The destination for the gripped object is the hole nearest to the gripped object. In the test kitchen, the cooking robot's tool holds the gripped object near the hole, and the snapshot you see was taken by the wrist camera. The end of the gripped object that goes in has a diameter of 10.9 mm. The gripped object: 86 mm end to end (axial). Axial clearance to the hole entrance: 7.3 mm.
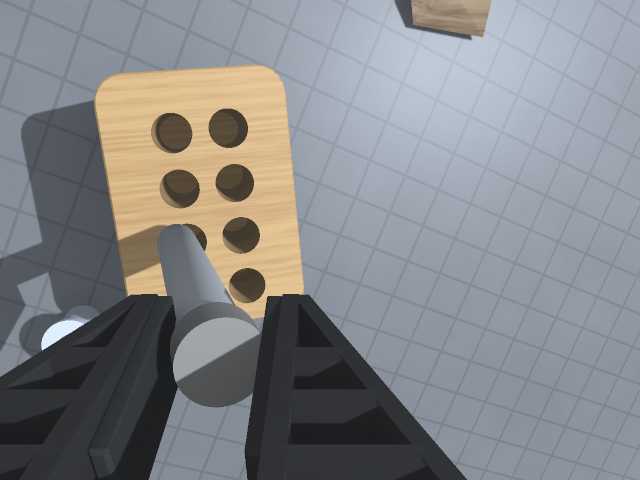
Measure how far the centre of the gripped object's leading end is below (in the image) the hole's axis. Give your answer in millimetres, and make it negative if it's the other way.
-1.8

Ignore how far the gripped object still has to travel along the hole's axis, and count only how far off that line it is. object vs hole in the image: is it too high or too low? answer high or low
high

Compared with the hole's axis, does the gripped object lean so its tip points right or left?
left

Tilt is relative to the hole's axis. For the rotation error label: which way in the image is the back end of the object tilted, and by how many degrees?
Right, 6°

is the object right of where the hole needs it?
no

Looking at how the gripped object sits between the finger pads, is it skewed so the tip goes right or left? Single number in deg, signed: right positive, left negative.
-19

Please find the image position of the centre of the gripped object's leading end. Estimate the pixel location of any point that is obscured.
(176, 242)

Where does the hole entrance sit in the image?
(187, 242)

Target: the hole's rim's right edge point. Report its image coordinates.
(206, 241)

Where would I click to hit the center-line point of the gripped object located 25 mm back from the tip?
(184, 261)

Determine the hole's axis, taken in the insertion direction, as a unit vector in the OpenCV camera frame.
[-0.22, -0.20, 0.95]

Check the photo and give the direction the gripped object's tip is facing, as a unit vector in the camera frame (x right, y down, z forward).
[-0.32, -0.19, 0.93]

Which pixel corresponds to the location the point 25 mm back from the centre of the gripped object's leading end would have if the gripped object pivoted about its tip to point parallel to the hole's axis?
(173, 262)

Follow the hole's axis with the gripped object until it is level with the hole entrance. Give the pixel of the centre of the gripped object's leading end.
(177, 237)
